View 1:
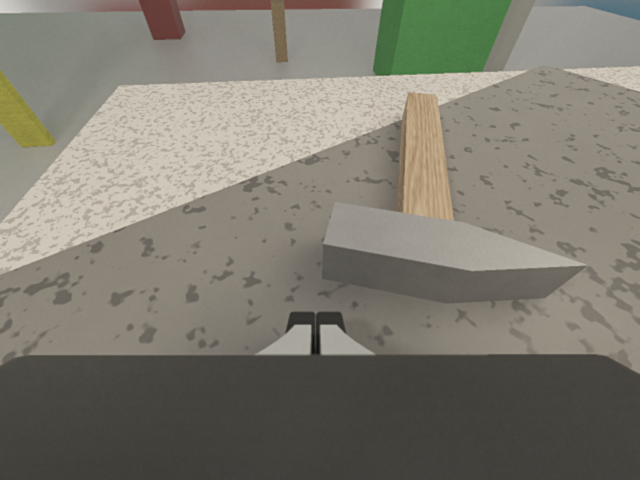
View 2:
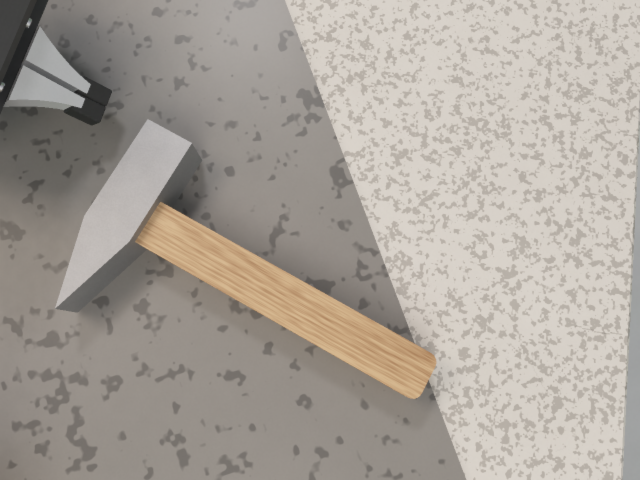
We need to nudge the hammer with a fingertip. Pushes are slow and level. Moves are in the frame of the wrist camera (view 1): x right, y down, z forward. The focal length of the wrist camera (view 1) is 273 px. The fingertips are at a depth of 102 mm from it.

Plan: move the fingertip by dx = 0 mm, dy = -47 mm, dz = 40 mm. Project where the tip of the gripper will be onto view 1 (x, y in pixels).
(317, 214)

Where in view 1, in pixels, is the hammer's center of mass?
(417, 243)

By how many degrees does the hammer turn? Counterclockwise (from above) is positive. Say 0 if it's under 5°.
-32
